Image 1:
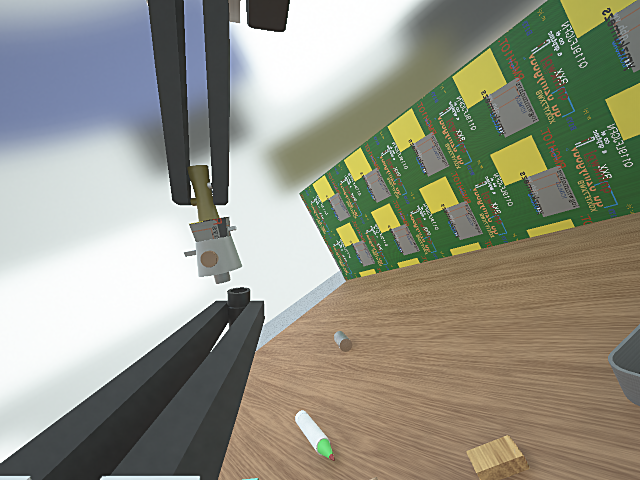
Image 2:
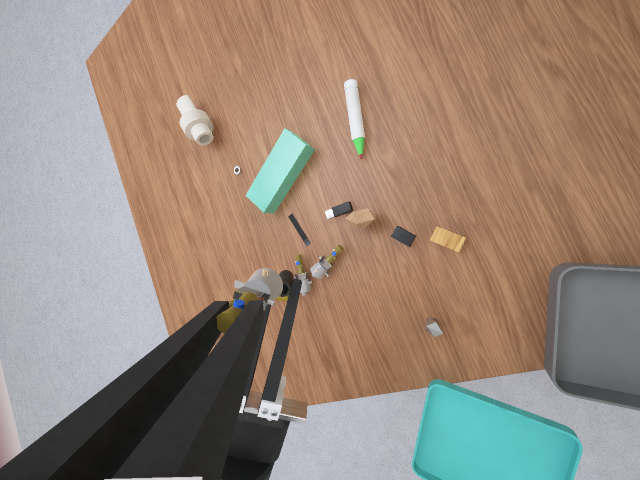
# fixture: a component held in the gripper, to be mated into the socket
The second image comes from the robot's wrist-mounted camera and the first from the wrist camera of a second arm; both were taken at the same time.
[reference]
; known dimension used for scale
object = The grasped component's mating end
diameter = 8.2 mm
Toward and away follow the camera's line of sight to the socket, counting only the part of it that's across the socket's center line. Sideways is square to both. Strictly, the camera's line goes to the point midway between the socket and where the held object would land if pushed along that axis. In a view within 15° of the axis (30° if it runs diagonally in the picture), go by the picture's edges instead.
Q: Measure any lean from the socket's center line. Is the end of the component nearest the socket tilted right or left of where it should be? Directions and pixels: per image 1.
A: right
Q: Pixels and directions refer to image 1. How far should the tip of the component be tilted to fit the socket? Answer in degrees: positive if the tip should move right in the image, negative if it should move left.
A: -9°
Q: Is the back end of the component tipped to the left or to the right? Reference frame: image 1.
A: left
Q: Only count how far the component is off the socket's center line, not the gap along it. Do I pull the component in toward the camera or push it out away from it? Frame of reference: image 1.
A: Pull it in toward the camera, 8 mm.
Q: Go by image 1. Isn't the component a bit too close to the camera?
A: No
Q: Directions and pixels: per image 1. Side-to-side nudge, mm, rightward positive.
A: 8 mm
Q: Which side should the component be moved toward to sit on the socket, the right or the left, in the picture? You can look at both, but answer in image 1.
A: right
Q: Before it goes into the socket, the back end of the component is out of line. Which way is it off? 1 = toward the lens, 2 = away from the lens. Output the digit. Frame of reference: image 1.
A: 2
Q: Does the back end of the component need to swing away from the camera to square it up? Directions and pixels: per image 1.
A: No
